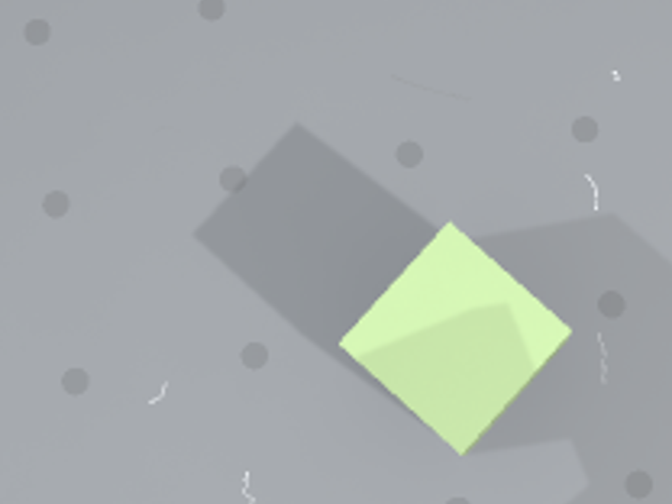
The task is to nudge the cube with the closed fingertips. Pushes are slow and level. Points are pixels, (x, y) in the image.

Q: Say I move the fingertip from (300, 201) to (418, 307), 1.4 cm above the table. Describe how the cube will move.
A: It slides along with almost no turn.
